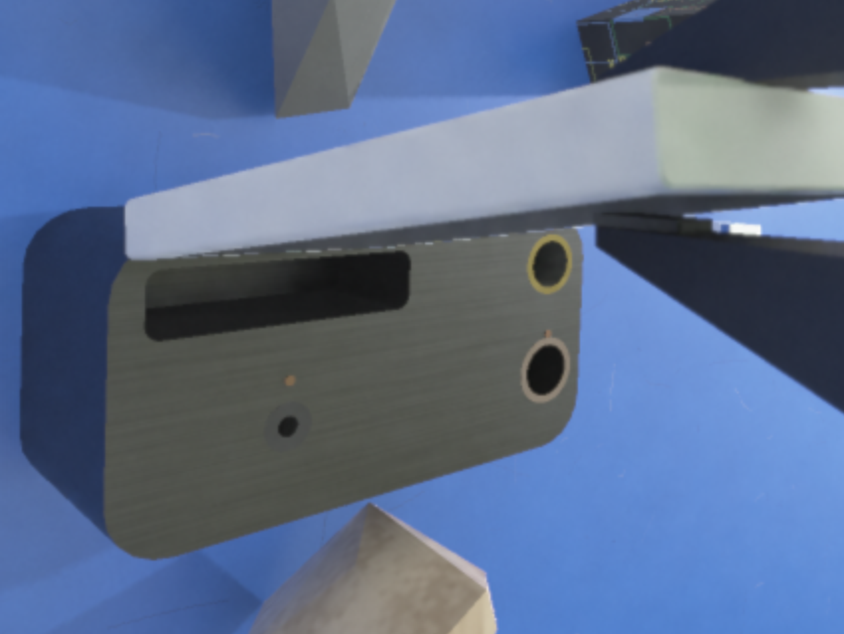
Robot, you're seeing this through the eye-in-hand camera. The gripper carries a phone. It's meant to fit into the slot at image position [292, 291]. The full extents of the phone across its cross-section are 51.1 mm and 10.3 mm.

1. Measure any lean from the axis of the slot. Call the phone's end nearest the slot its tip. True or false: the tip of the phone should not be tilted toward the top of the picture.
False
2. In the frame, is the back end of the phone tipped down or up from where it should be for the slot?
up
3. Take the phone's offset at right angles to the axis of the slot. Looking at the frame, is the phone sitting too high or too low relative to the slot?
Too high
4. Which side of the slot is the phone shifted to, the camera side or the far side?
The camera side, 11 mm.
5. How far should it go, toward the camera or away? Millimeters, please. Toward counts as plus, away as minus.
-11 mm
